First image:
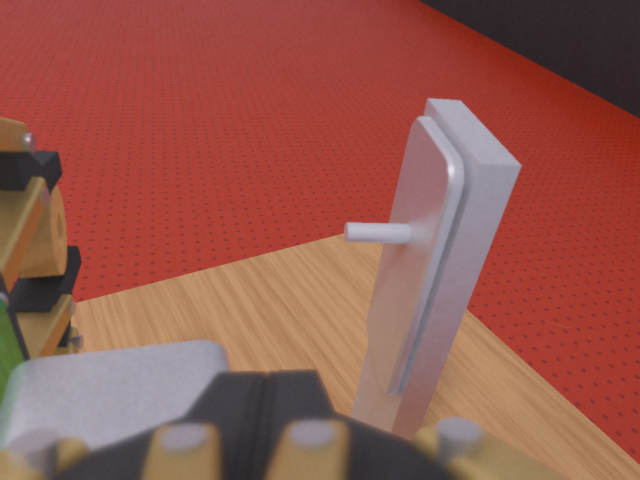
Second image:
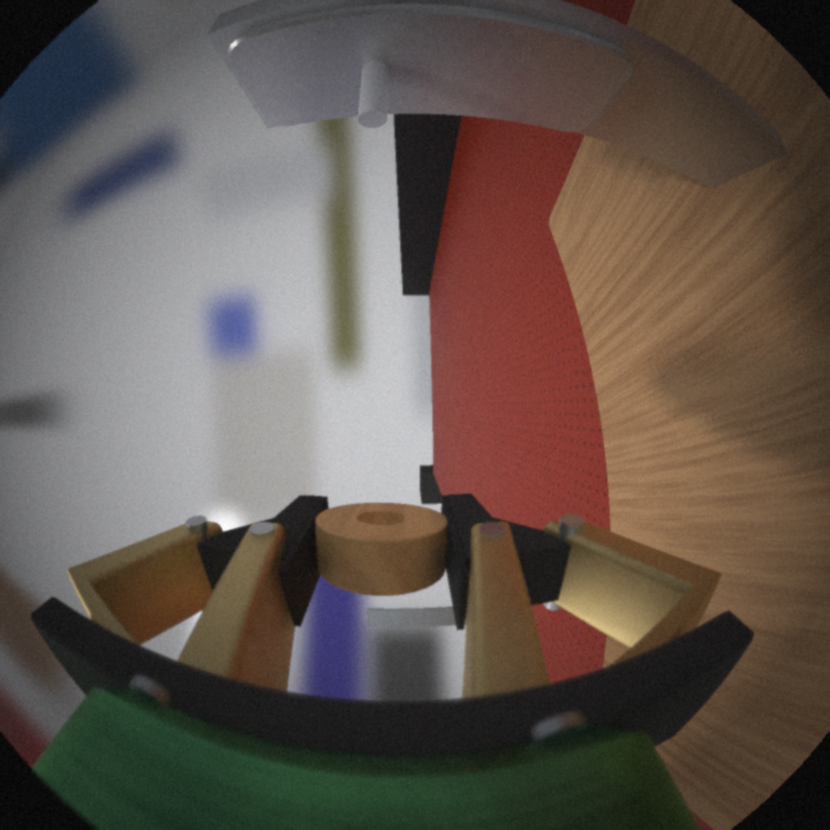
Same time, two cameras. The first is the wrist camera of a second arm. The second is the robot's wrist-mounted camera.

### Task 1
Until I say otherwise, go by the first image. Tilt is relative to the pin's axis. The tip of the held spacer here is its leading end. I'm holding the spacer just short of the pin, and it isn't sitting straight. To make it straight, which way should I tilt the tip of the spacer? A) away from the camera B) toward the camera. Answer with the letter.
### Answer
B
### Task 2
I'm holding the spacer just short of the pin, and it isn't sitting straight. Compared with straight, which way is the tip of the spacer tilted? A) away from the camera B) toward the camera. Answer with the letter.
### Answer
A
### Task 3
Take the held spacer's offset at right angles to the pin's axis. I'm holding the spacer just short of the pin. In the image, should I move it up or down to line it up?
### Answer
up
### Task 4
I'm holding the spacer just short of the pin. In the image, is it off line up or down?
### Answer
down
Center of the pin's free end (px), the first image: (346, 232)
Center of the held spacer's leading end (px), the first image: (60, 230)
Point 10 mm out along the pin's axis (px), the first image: (316, 231)
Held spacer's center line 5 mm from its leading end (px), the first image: (41, 230)
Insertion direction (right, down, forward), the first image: [0.99, 0.02, 0.15]
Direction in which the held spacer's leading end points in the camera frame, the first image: [0.94, -0.06, 0.33]
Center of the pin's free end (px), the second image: (372, 119)
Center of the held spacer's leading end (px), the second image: (381, 517)
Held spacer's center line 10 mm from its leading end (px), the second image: (381, 561)
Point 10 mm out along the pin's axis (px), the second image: (371, 150)
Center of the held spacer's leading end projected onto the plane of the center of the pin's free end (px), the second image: (376, 117)
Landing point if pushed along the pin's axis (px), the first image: (346, 236)
